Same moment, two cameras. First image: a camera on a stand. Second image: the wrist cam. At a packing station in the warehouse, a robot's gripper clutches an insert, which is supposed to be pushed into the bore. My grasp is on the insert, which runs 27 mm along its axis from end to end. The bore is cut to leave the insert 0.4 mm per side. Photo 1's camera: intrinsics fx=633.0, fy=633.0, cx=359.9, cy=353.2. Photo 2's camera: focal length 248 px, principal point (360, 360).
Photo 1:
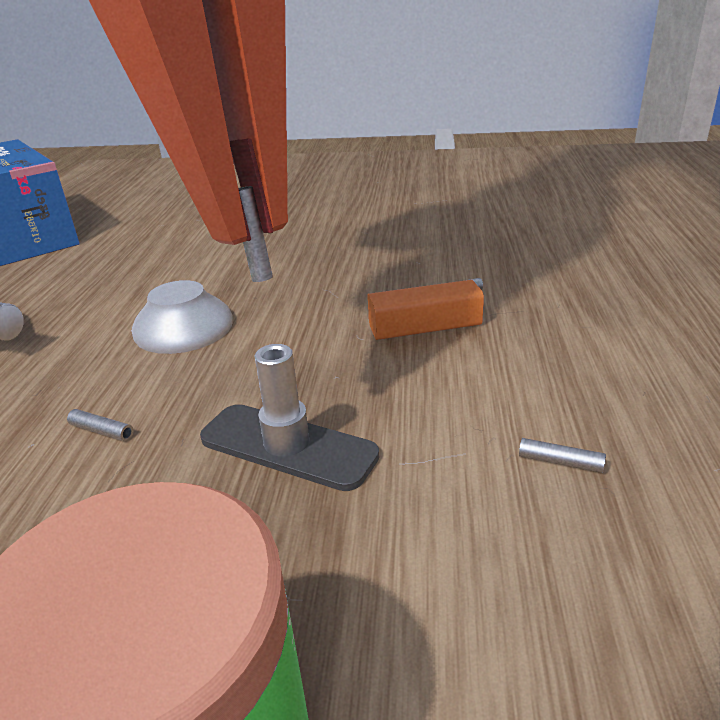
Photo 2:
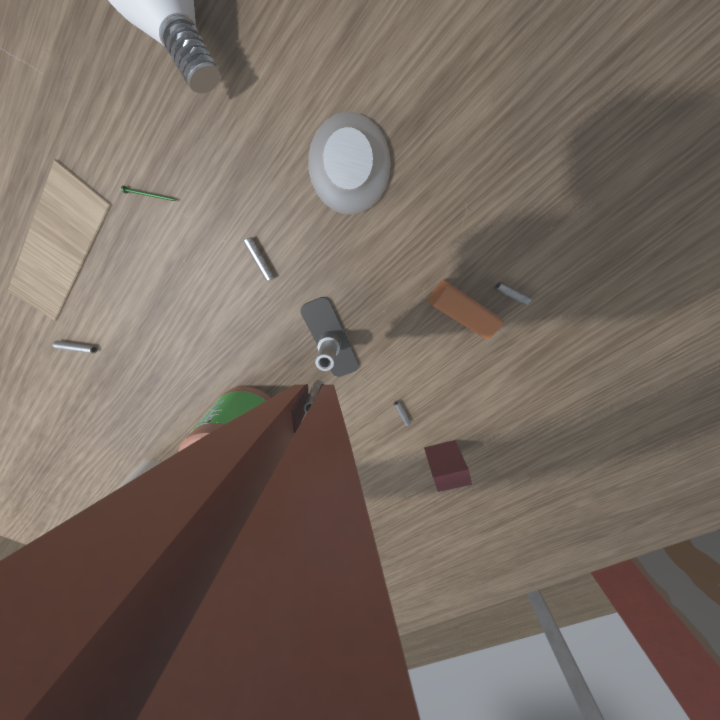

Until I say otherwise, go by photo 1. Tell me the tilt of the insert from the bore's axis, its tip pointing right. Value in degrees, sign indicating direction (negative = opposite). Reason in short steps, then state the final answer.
Tip at (262, 278)
20 mm back along its center line: (247, 213)
If it were straight, that would be at (253, 215)
The difference has a component of 5.5 px left
At about 3.47 px/mm, that's 5.5 / 3.47 = 1.6 mm
Its tail end leans asin(1.6 / 20) = 5° that way, so its tip points right
=> 5

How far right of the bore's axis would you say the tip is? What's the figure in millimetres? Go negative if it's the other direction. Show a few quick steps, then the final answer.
Tip at (262, 278), bore at (273, 353)
Gap along the axis ≈ 26.8 mm
Pushed straight in, it lands at (273, 352)
Its miss has a component of 0.2 px right
Scale that way ≈ 3.08 px/mm
Offset = 0.2 / 3.08 = 0.1 mm
=> 0.1

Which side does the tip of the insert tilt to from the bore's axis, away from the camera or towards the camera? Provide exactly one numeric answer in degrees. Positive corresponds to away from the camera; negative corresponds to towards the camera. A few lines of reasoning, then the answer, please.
Tip at (262, 278)
20 mm back along its center line: (247, 213)
If it were straight, that would be at (253, 215)
The difference has a component of 4.0 px away from the camera
At about 1.14 px/mm, that's 4.0 / 1.14 = 3.5 mm
Its tail end leans asin(3.5 / 20) = 10° that way, so its tip points towards the camera
=> -10

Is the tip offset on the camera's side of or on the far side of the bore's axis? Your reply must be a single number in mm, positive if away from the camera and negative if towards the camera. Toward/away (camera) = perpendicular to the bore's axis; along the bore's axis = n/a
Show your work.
Photo 1: tip at (262, 278), bore at (273, 353)
Photo 2: tip at (318, 385), bore at (324, 363)
Let g be the gap along the axis, d the offset away from photo 1's camera, and s the offset to the right in photo 1
s ≈ 0.1 mm
In photo 1 it looks 23.0 mm out along the axis: 0.86 g + 0.52 d = 23.0
In photo 2 it looks 12.9 mm out along the axis: 0.49 g - 0.85 d + 0.21 s = 12.9
Solving: g = 26.6 mm, d = 0.2 mm
=> 0.2

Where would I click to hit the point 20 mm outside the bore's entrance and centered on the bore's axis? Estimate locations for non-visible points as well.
(265, 298)

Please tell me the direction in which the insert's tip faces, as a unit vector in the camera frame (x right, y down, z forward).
[0.16, 0.91, 0.38]

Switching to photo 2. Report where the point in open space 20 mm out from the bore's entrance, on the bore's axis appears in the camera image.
(320, 379)

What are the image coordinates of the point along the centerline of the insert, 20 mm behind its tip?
(312, 401)

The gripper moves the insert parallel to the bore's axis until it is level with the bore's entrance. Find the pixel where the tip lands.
(324, 363)
